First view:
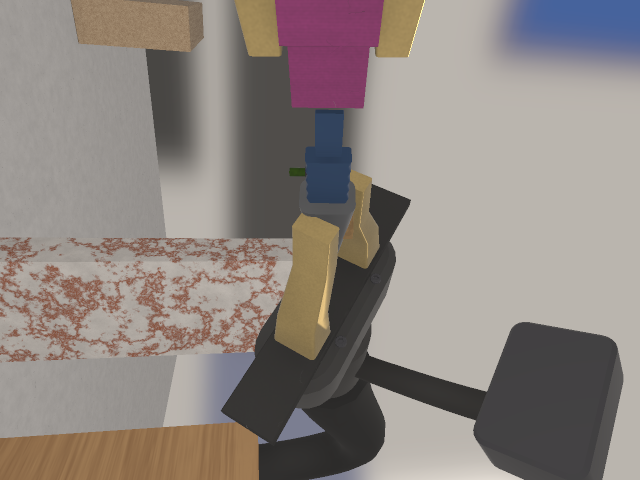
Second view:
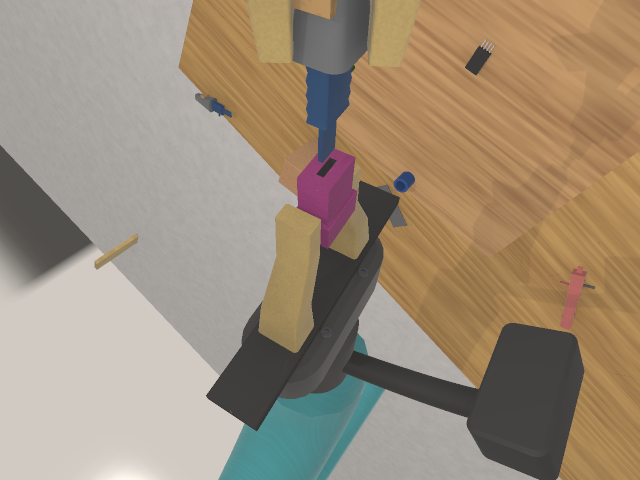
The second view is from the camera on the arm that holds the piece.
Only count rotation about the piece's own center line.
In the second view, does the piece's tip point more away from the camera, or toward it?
away
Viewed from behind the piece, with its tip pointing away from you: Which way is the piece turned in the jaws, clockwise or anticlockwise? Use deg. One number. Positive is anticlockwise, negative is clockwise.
-28.2
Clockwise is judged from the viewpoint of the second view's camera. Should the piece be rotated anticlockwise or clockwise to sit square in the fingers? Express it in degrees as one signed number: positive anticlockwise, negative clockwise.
+28.2
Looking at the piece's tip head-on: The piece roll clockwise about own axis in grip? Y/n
no
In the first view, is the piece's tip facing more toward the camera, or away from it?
toward
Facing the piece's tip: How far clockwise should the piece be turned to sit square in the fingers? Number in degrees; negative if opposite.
+28.2
